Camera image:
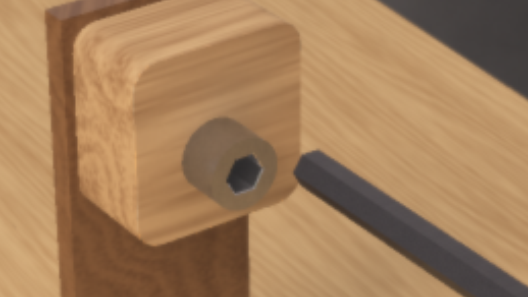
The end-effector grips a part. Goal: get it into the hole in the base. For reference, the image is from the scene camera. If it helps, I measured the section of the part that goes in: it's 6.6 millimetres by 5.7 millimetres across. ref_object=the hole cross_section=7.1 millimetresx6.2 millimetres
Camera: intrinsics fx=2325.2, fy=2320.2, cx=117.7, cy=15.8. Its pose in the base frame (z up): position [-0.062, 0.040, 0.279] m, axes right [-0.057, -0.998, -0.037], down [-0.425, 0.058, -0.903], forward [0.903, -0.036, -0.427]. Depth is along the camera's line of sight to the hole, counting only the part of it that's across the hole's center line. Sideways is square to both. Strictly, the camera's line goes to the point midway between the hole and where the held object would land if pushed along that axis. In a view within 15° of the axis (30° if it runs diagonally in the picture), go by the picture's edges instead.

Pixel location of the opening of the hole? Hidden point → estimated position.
[245, 174]

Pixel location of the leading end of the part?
[308, 166]

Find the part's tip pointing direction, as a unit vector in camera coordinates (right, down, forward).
[-0.53, -0.35, 0.78]

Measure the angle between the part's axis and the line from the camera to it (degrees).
45°

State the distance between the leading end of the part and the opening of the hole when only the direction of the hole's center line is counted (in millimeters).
13.4 mm

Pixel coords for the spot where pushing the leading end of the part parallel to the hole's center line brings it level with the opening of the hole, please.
[259, 134]

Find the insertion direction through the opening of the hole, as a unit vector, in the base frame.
[0.88, 0.48, 0.00]

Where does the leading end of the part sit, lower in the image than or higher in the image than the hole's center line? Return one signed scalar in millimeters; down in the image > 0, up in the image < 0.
-6.7

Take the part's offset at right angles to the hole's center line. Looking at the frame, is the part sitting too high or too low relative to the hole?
Too high

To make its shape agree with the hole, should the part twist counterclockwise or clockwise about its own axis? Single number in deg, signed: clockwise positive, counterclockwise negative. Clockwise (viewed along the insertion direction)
-2

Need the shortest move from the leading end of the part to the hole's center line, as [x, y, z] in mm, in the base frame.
[-1.4, 2.6, -6.5]

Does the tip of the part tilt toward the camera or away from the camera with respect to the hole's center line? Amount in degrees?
0°

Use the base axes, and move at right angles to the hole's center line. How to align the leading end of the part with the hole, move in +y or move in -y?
+y

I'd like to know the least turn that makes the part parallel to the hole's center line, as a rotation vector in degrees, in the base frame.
[0, 0, 0]
